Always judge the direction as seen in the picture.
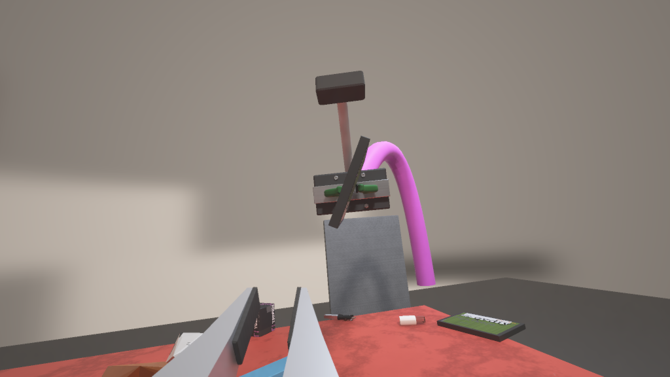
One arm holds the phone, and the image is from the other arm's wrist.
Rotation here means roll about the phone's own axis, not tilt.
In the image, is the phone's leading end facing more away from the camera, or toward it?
toward

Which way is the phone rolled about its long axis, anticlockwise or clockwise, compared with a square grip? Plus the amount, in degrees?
clockwise, 26°
